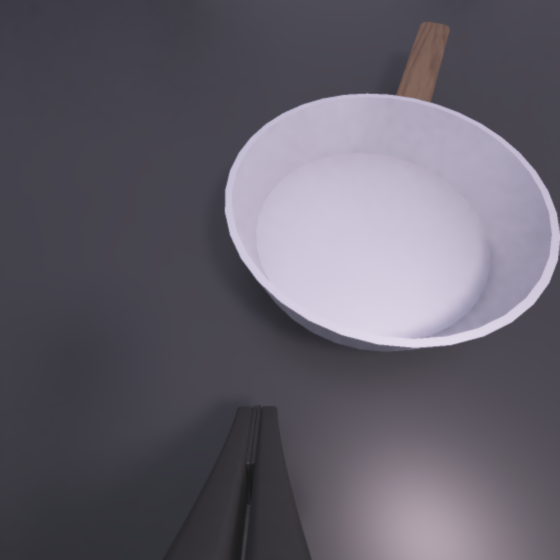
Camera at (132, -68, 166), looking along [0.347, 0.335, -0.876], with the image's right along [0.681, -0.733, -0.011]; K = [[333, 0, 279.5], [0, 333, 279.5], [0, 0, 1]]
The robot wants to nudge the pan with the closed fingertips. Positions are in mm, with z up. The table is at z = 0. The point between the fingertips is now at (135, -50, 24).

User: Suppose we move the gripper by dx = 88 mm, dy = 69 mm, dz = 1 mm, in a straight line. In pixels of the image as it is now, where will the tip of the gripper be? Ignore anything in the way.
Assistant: (281, 203)

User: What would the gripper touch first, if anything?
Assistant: The pan
